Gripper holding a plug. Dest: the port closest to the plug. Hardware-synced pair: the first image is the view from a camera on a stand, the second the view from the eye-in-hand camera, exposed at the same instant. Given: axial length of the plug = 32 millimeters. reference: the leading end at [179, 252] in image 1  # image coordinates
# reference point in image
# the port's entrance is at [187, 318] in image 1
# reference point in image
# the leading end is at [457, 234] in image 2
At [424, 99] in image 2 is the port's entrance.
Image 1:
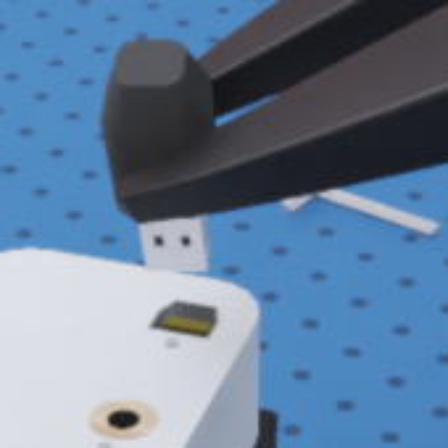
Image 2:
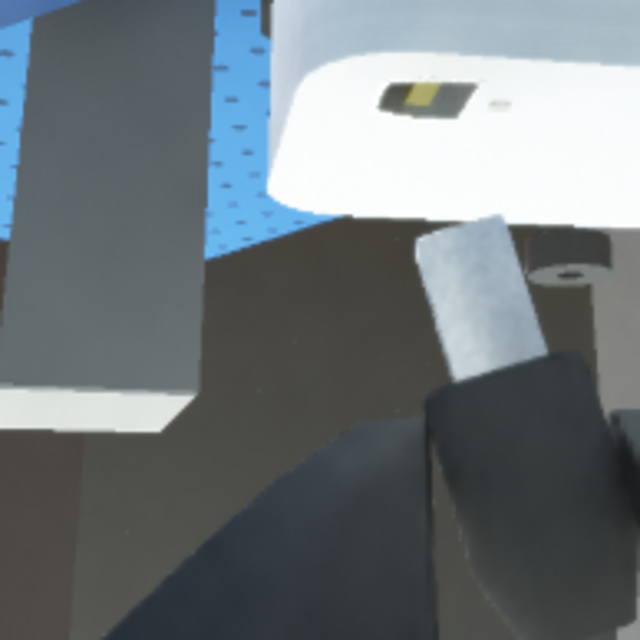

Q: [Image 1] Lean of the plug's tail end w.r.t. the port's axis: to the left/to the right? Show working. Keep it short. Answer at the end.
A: Leading end at [179, 252]
30 mm back along its center line: [152, 74]
If it were straight, that would be at [174, 39]
The difference has a component of 22.8 px to the left
At about 8.24 px/mm, that's 22.8 / 8.24 = 2.8 mm
Its tail end leans asin(2.8 / 30) = 5° that way, so its leading end points to the right
Answer: left
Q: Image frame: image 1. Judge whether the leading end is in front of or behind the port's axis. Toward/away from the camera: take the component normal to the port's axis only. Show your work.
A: Image 1: leading end at [179, 252], port at [187, 318]
Image 2: leading end at [457, 234], port at [424, 99]
Let g be the gap along the axis, d the offset away from image 1's camera, and s the offset to the right in image 1
s ≈ -0.8 mm
In image 1 it looks 8.8 mm out along the axis: 0.84 g + 0.54 d = 8.8
In image 2 it looks 2.4 mm across the axis (right is positive): -0.99 d - 0.12 s = 2.4
Solving: g = 12.0 mm, d = -2.3 mm
Answer: in front
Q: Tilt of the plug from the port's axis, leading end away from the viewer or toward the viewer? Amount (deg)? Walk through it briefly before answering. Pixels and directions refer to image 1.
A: If it were straight, the plug would be seen about 59° from end-on
It's seen about 45° from end-on
Its tail end leans 59 - 45 = 14° toward the viewer, so its leading end points away from the viewer
Answer: away, 14°
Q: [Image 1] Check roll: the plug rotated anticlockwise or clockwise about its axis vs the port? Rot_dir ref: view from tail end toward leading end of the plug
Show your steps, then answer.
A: Across its leading end, its midline runs from [150, 252] to [209, 252]
Matched to the port, that would run from [151, 247] to [208, 257]
So it's rolled about 13° anticlockwise
Answer: anticlockwise
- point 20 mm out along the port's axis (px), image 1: [184, 189]
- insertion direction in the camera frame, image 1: [-0.02, 0.76, 0.65]
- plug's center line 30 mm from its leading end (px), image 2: [571, 609]
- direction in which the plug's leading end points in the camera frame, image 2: [-0.27, -0.92, 0.30]
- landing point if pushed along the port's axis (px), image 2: [452, 101]
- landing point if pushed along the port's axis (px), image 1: [181, 328]
